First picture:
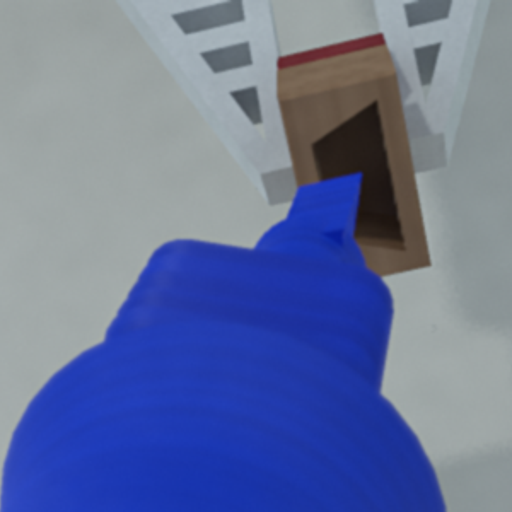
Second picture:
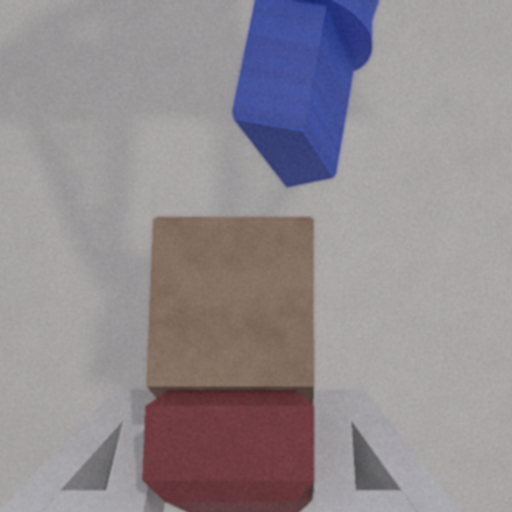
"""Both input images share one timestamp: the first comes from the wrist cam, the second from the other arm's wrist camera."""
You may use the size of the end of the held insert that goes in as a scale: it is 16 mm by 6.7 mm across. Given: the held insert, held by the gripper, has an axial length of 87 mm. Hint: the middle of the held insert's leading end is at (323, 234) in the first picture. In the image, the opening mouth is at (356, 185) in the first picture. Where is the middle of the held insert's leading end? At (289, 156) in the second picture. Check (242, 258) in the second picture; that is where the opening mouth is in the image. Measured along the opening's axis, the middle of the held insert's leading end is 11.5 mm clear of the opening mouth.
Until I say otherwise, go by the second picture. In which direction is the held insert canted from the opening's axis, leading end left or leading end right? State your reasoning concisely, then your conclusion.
Leading end at (289, 156)
10 mm back along its center line: (305, 70)
If it were straight, that would be at (290, 68)
The difference has a component of 15.6 px right
At about 9.46 px/mm, that's 15.6 / 9.46 = 1.6 mm
Its rear end leans asin(1.6 / 10) = 9° that way, so its leading end points left
=> left
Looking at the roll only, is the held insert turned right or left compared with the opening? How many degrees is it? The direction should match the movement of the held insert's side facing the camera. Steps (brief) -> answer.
Across its leading end, its midline runs from (261, 156) to (318, 156)
Matched to the opening, that would run from (259, 151) to (320, 160)
So it's rolled about 19° left
=> left, 19 degrees
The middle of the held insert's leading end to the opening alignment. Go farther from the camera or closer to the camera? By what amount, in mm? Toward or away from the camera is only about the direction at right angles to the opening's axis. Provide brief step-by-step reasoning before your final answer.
The second picture: leading end at (289, 156), opening at (242, 258)
The first picture: leading end at (323, 234), opening at (356, 185)
Let g be the gap along the axis, d the offset away from the second picture's camera, and s the offset to the right in the second picture
s ≈ 4.7 mm
In the second picture it looks 10.6 mm out along the axis: 0.95 g - 0.31 d + 0.01 s = 10.6
In the first picture it looks 4.6 mm out along the axis: 0.29 g + 0.96 d + 0.07 s = 4.6
Solving: g = 11.4 mm, d = 1.0 mm
=> closer, 1.0 mm
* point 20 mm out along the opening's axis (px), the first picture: (366, 239)
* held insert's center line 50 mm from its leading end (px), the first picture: (246, 460)
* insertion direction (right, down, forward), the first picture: [0.01, -0.48, 0.88]
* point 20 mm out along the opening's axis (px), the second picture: (245, 75)
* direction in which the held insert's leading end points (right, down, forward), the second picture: [-0.16, 0.95, -0.26]
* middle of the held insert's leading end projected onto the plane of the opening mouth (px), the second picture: (289, 262)
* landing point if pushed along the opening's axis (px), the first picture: (320, 203)
